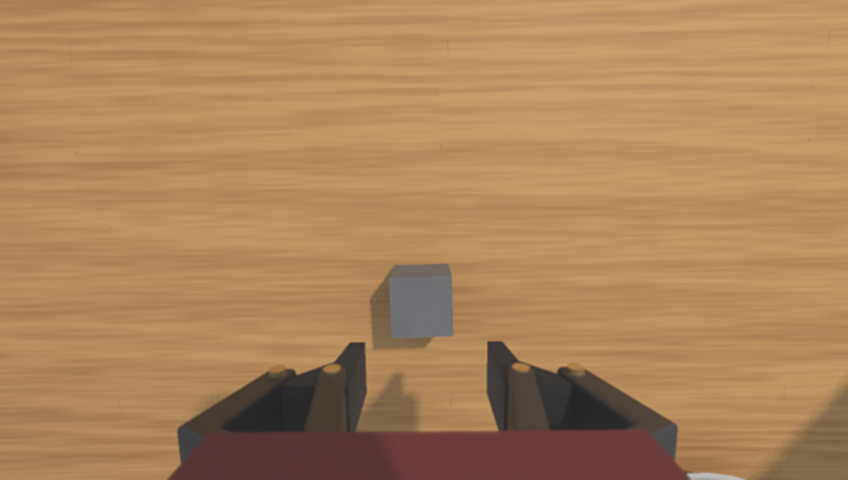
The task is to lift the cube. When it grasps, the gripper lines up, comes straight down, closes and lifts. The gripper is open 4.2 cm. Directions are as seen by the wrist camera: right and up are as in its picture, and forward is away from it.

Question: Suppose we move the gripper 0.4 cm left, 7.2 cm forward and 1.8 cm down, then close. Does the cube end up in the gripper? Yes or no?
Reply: No
